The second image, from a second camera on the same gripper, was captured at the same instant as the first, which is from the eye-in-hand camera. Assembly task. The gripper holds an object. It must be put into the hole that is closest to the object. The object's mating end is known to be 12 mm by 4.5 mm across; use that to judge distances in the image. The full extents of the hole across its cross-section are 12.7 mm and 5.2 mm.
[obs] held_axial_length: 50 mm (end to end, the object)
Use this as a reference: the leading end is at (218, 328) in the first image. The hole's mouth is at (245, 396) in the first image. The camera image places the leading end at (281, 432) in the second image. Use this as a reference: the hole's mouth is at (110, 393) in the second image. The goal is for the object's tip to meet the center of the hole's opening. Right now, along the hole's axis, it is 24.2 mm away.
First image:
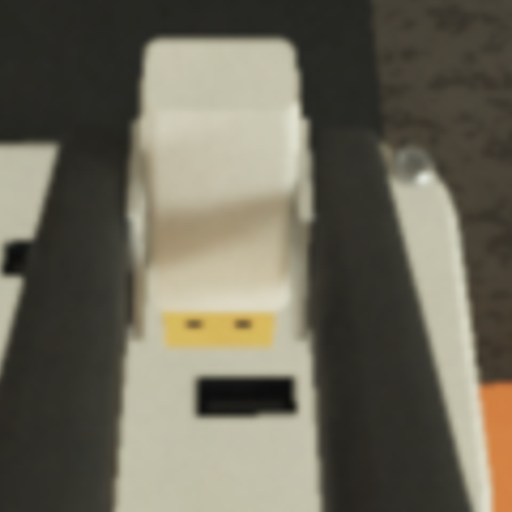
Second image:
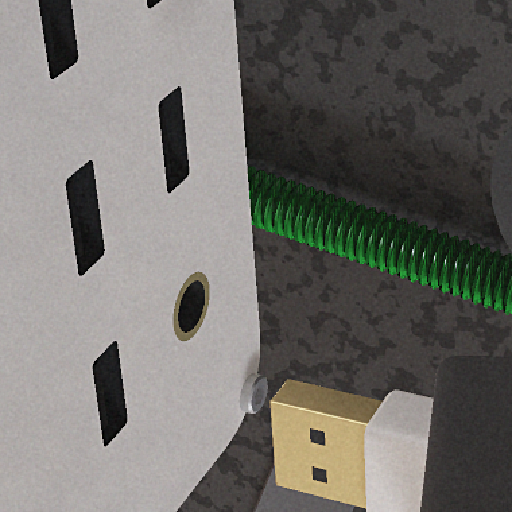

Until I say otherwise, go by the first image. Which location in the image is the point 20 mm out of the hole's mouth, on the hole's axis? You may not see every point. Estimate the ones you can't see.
(249, 322)
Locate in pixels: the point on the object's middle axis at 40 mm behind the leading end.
(219, 133)
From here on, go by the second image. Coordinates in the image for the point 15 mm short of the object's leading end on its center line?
(404, 462)
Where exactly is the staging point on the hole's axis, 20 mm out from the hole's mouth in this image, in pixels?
(261, 433)
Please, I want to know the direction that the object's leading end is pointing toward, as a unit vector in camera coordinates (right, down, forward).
[-0.95, -0.17, 0.28]
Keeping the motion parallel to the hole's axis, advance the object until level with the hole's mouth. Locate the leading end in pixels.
(94, 383)
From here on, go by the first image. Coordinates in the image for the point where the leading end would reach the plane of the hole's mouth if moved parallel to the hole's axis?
(216, 417)
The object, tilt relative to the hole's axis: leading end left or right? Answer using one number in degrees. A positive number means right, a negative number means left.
0
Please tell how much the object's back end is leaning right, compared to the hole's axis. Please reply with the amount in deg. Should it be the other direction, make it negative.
0
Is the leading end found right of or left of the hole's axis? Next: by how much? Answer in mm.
left, 3 mm
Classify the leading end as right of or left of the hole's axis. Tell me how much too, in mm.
left, 3 mm
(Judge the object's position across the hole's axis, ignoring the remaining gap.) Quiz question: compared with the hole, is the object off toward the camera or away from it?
Toward it
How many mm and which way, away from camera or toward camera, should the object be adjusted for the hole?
3 mm away from the camera.
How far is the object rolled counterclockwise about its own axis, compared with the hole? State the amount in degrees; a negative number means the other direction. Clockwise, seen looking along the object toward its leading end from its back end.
-1
